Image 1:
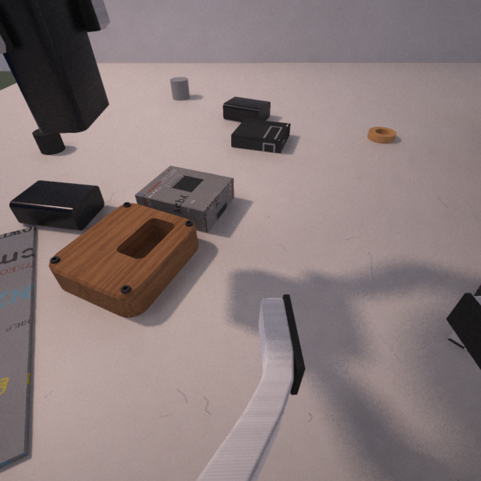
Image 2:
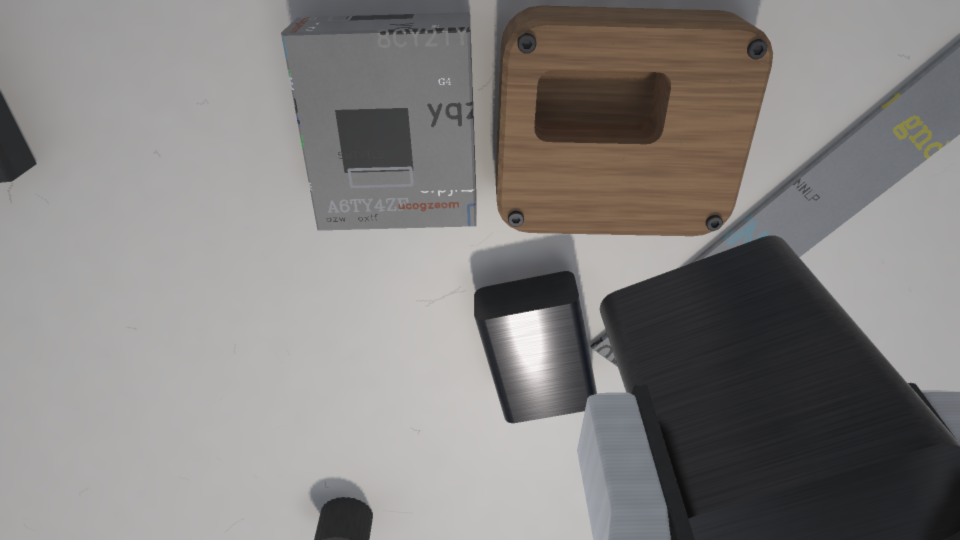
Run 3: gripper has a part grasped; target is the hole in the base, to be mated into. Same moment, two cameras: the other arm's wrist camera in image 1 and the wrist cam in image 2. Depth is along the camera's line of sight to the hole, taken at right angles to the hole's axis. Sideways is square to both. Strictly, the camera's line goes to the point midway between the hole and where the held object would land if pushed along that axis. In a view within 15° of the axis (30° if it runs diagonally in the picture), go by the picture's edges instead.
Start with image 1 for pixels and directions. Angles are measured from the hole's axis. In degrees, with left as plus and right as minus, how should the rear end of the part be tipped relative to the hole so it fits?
-1.6°
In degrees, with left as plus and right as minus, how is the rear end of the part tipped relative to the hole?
+1.6°
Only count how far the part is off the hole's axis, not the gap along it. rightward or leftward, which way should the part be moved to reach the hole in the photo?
rightward
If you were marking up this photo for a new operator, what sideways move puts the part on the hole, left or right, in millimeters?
Right, 13.7 mm
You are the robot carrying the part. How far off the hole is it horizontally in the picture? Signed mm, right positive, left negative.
-13.7 mm
